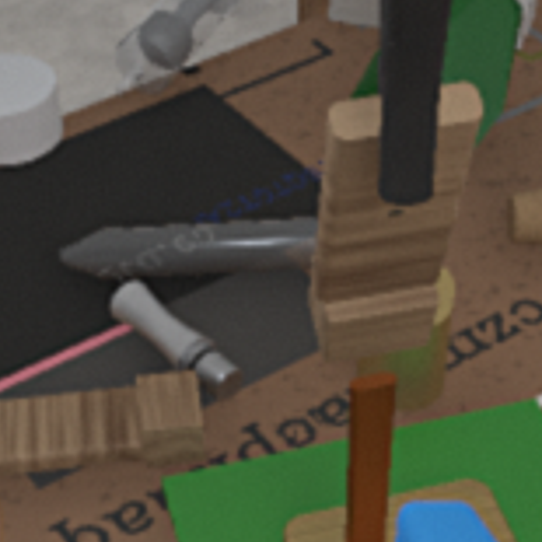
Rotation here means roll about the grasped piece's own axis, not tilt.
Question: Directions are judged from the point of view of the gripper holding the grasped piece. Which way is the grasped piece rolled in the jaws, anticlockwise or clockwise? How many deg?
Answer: 14° anticlockwise
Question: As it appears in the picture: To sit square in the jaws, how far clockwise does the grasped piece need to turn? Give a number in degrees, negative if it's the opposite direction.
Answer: 14
